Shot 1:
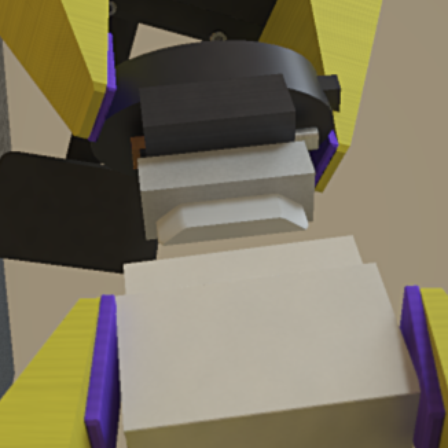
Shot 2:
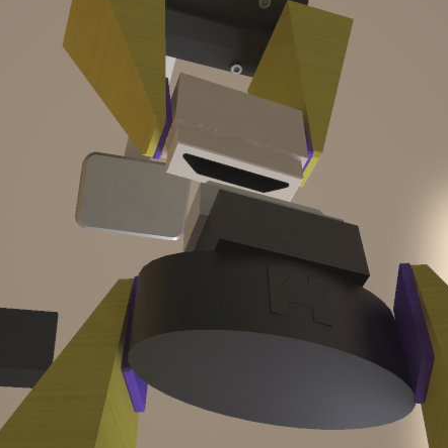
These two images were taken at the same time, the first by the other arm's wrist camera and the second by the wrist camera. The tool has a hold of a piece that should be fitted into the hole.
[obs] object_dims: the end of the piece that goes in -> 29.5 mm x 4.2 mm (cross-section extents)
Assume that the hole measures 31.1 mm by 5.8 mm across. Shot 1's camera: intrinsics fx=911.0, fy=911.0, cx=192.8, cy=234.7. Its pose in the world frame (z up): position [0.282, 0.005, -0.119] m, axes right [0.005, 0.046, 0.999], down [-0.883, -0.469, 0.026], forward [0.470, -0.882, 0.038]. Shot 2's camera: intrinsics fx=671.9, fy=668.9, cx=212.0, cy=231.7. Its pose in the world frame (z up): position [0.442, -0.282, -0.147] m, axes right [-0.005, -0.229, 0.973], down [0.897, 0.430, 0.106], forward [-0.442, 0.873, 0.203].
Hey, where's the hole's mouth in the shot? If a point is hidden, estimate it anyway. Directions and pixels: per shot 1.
(239,272)
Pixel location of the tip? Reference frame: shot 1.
(234,230)
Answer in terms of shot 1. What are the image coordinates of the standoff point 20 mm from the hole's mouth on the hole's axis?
(223,194)
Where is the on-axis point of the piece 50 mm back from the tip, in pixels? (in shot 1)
(204,94)
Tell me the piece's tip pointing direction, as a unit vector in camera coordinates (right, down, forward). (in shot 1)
[0.10, 0.64, -0.76]
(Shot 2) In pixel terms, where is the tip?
(262,201)
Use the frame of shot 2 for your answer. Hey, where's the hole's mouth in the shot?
(234,175)
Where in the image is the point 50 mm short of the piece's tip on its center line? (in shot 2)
(275,372)
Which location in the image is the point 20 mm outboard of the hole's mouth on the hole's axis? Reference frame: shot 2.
(234,224)
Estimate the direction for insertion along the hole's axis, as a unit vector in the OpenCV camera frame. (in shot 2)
[0.02, -0.69, 0.73]
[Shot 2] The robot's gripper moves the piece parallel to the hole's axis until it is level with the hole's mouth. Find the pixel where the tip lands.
(259,141)
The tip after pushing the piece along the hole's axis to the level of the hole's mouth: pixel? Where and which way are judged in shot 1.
(254,325)
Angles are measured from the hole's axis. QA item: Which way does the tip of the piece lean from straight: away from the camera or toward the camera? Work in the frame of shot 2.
The tip leans 2° away from the camera.
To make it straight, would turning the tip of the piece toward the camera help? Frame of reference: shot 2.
Yes
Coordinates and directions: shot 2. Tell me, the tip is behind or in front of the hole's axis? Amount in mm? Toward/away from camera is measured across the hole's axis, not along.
In front, 11.4 mm
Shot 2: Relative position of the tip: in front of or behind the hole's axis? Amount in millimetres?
In front, 11.4 mm
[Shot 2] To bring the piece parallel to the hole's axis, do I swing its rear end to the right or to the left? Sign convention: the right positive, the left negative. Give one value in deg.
-1
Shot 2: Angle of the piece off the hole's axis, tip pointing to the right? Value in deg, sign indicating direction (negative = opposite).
-1
